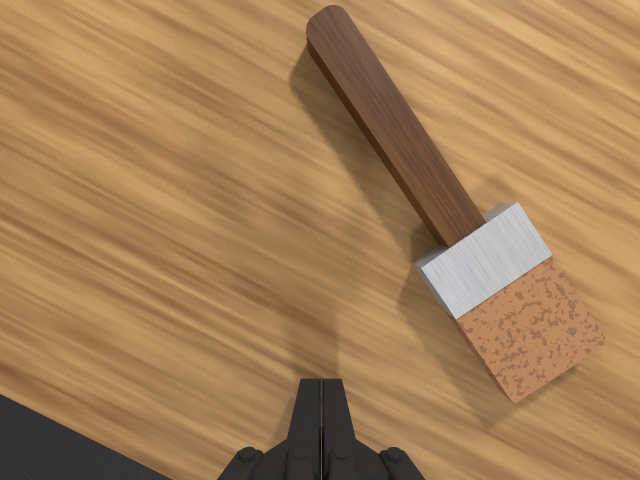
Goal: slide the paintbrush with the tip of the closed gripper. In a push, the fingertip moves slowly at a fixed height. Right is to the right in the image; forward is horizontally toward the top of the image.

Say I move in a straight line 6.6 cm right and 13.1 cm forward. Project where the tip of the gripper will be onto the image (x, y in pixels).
(483, 96)

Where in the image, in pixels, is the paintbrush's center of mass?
(462, 235)

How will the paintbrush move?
It slides, and turns clockwise by about 30° (seen from above).
